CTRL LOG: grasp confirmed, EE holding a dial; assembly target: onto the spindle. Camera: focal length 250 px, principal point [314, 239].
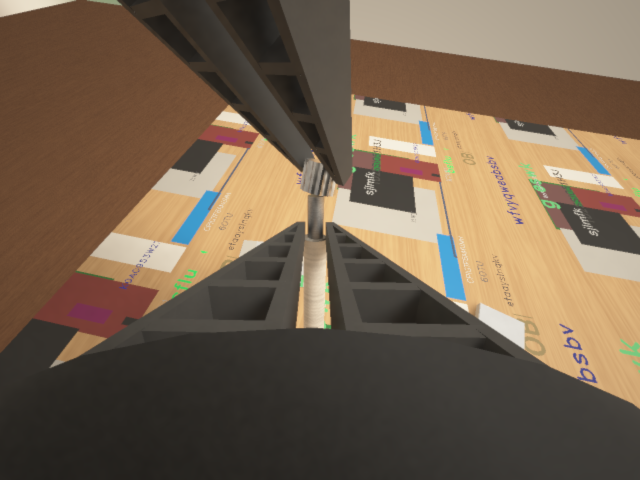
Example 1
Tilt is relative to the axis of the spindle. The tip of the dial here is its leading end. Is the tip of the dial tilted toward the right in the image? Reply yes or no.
no

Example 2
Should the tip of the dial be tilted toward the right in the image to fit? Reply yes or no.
yes

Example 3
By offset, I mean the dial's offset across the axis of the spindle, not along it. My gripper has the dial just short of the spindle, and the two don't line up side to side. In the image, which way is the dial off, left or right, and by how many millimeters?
Right, 0.9 mm

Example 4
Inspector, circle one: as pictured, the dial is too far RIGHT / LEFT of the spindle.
Right

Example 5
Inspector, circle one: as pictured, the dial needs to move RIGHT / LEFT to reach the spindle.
Left
